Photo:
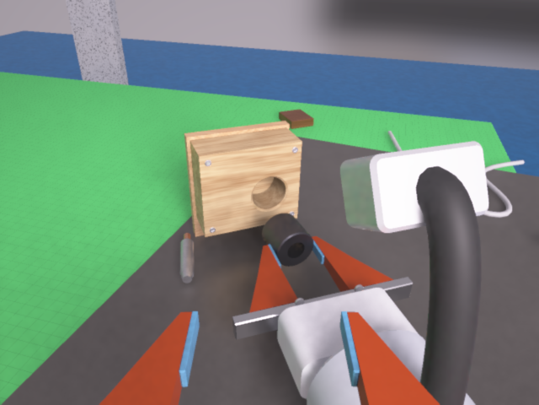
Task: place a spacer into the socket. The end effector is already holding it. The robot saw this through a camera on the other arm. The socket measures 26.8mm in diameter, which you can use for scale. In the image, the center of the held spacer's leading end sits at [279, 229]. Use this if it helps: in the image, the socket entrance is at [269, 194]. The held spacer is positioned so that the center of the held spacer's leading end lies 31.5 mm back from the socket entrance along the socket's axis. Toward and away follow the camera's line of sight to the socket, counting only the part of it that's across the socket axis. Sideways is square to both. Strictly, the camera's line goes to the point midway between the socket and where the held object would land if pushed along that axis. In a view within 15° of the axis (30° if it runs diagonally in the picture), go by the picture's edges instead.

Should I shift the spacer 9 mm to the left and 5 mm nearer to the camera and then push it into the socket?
No. That move goes the wrong way. Shift the spacer 9 mm to the right and 5 mm nearer to the camera. Then slide it straight in.
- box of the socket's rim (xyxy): [252, 177, 286, 209]
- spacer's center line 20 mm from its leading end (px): [292, 246]
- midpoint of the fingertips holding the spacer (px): [289, 244]
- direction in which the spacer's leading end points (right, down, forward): [-0.40, -0.49, 0.78]
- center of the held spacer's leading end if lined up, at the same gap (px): [286, 216]
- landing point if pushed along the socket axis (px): [263, 206]
